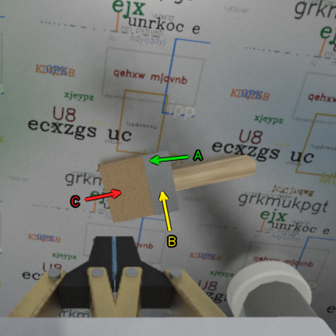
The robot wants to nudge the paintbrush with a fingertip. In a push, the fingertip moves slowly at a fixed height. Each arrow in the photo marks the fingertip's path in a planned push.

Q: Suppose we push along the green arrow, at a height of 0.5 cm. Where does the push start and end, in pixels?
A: From (187, 156) to (151, 160)

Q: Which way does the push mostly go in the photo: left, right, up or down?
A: left

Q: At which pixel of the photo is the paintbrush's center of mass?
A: (162, 183)

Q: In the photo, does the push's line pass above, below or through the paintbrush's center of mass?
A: Above it

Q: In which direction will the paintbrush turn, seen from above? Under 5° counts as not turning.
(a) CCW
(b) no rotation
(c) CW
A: a
